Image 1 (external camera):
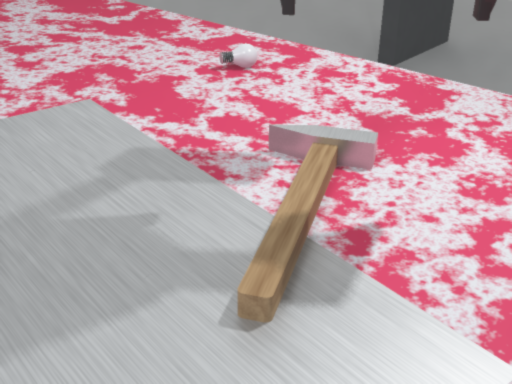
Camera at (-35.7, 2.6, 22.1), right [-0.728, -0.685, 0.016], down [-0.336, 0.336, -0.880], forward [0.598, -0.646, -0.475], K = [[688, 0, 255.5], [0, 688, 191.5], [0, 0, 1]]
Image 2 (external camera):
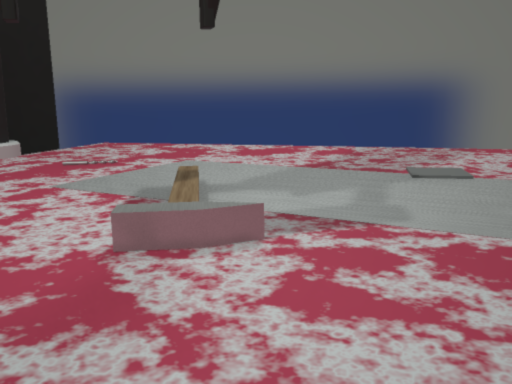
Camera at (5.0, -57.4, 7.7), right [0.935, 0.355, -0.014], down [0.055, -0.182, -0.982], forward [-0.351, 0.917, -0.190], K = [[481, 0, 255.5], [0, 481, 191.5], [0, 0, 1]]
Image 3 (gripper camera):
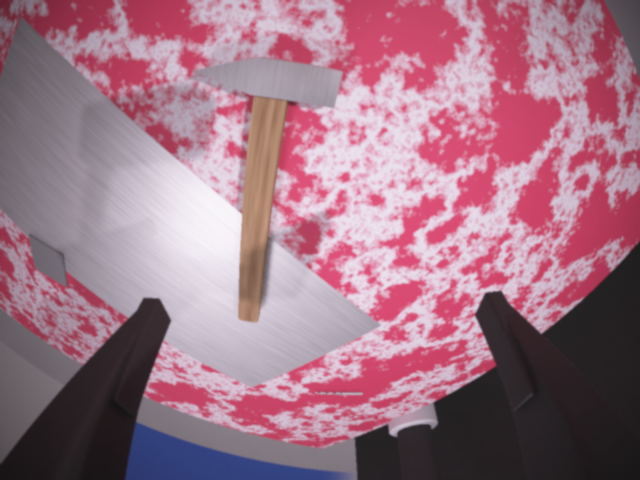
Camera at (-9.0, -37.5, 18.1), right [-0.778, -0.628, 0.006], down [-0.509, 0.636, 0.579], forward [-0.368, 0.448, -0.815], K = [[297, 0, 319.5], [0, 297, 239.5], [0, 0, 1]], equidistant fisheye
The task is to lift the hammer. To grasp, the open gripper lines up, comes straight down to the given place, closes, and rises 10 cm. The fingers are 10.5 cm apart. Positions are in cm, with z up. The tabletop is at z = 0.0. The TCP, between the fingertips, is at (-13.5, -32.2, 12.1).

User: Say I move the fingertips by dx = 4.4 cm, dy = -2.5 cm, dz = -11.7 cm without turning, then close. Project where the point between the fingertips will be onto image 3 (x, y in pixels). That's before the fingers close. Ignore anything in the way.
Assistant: (288, 94)

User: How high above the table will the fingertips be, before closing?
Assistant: 0.4 cm

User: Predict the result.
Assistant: It's held firmly, and lifts cleanly.

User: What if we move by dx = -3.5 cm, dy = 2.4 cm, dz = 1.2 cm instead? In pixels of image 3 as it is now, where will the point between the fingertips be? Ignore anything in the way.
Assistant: (354, 402)

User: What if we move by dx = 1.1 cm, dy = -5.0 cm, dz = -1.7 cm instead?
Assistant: (407, 148)

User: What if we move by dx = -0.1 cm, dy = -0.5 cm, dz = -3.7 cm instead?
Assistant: (331, 236)

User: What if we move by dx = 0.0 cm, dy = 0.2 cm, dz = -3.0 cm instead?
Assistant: (318, 256)
